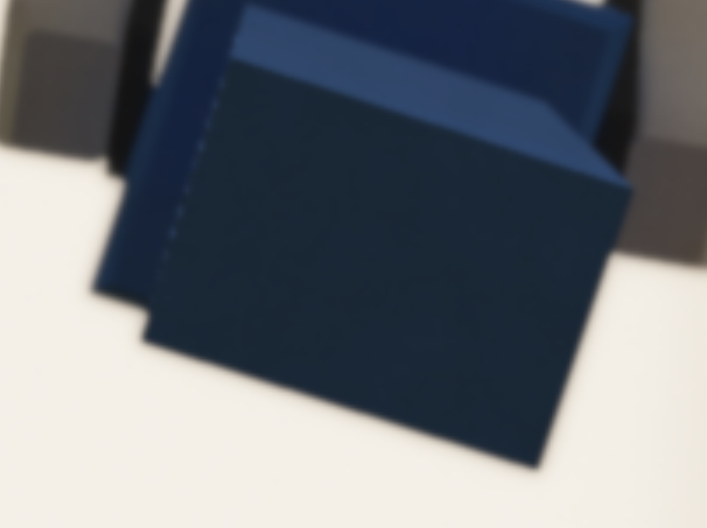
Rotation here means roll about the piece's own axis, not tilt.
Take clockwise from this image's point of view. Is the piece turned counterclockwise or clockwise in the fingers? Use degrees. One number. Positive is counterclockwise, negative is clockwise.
-8.3
